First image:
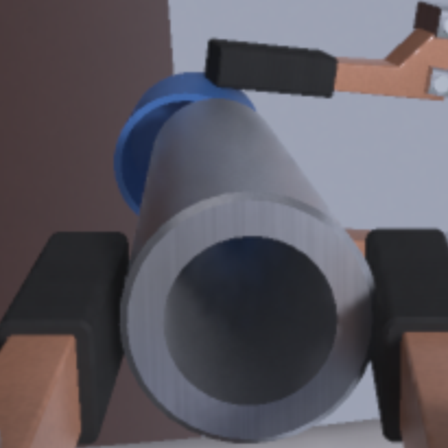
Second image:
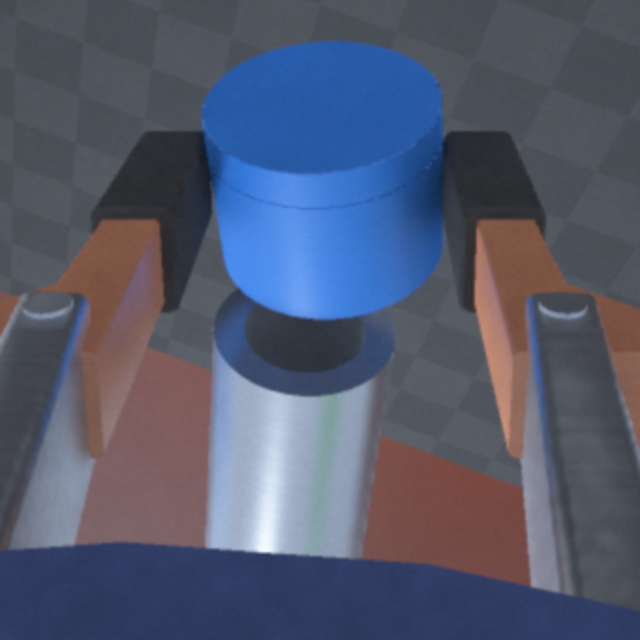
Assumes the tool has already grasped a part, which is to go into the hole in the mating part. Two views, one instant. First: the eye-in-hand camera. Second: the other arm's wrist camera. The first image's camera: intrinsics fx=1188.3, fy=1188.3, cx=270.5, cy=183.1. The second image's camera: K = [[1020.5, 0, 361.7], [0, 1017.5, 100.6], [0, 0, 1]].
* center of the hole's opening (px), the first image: [187, 165]
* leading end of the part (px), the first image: [216, 163]
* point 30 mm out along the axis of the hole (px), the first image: [176, 202]
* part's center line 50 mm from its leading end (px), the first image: [223, 197]
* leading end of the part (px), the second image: [305, 328]
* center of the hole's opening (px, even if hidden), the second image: [333, 239]
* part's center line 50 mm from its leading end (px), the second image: [285, 530]
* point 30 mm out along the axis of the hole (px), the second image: [343, 367]
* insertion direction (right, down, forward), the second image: [-0.05, -0.84, -0.55]
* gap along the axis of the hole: 12.8 mm
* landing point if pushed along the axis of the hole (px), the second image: [298, 270]
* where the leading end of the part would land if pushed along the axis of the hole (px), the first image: [219, 148]
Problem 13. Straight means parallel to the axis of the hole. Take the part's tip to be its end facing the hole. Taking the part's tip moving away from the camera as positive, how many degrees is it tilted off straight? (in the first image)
9°
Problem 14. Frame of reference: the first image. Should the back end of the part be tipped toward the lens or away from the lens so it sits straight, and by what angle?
Away from the lens, 9°
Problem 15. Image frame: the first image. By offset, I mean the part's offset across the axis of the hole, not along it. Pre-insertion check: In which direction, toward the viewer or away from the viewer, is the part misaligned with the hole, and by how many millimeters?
Toward the viewer, 6.0 mm
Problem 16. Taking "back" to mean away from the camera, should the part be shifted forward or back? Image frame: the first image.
back
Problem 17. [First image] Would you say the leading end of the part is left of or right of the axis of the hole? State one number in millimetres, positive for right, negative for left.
+6.4
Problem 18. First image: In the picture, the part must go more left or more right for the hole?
More left
